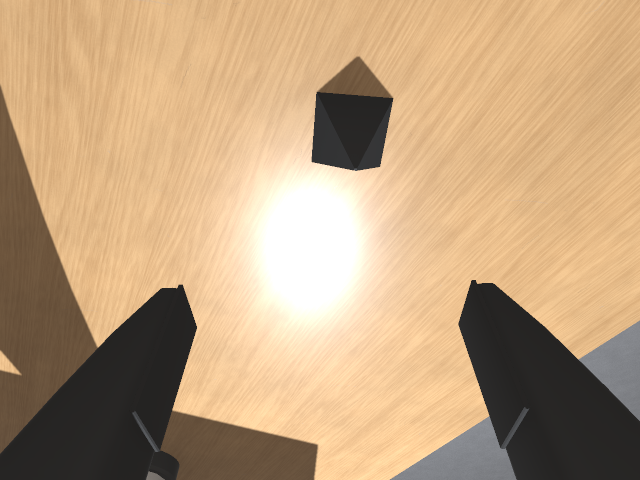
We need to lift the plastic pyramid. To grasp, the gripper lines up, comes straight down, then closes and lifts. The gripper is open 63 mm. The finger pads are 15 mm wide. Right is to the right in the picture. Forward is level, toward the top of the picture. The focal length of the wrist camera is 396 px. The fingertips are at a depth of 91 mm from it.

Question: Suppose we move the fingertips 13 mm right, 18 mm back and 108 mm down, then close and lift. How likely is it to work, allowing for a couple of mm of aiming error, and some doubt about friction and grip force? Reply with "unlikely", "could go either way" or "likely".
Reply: could go either way
